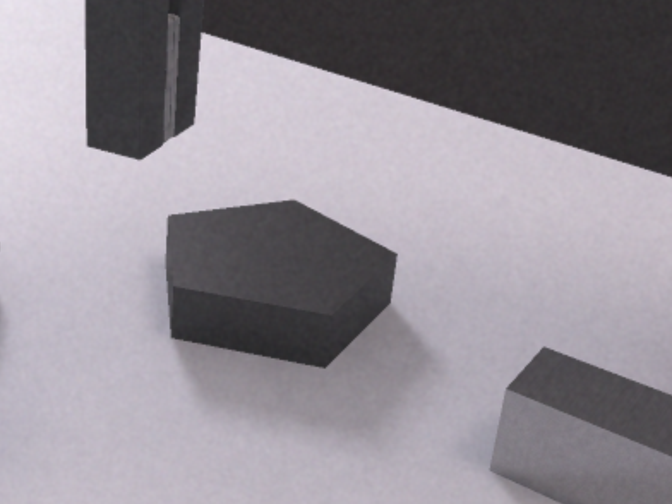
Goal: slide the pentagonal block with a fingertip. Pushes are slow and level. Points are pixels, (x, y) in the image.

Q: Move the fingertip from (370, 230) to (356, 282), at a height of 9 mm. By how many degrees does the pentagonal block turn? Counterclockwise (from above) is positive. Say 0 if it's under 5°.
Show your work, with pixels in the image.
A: In the image, it goes mostly down.
The center of mass is at (270, 275).
The push's line passes right of the center of mass.
Pushing down, right of the center of mass, turns it clockwise.
Answer: -32
